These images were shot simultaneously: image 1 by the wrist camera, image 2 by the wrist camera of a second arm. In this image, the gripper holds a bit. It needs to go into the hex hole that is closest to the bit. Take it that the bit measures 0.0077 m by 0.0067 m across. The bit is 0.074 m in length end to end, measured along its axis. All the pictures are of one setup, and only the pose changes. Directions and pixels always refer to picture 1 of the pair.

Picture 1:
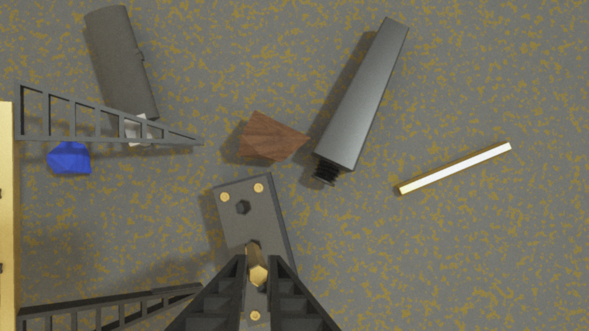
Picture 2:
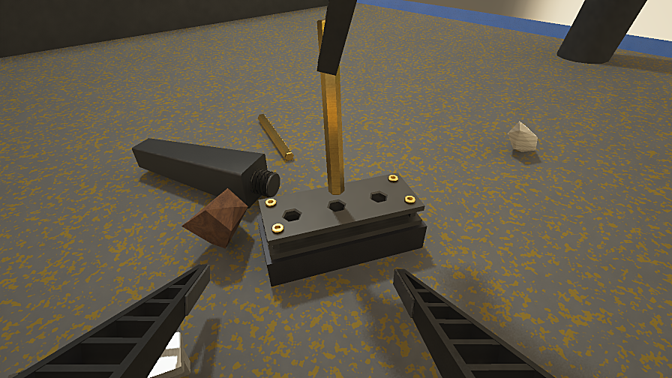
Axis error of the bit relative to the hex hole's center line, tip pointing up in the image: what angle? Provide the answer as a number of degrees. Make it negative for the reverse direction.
-2.1
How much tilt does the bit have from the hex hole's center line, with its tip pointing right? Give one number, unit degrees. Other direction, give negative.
-7.1
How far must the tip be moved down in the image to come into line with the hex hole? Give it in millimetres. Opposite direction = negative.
0
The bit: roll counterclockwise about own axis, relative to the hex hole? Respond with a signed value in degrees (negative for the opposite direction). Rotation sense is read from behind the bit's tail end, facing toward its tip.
-17.5
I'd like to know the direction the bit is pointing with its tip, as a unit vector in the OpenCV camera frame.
[-0.14, 0.09, 0.99]

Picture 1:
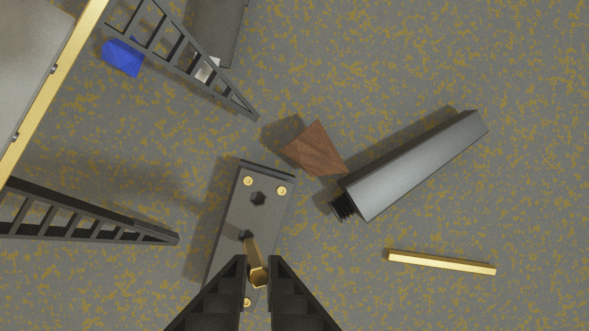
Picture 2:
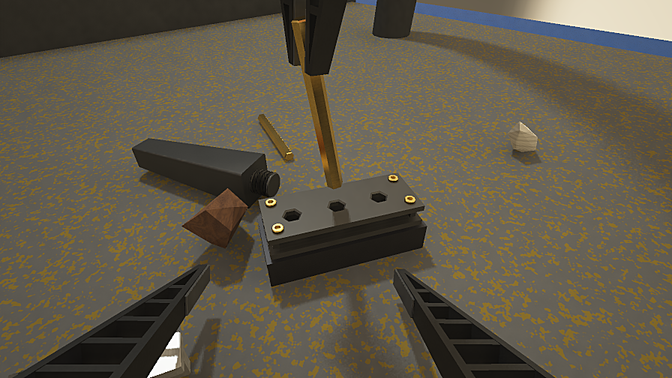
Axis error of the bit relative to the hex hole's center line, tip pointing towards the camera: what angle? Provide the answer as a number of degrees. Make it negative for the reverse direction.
-8.5
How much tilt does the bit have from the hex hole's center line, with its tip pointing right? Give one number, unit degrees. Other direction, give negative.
-2.7
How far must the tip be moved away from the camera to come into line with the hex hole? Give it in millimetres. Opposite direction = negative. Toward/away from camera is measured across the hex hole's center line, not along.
-1
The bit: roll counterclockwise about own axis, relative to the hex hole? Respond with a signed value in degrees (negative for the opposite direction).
-0.5
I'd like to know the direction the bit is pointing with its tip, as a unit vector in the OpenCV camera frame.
[-0.16, 0.04, 0.99]
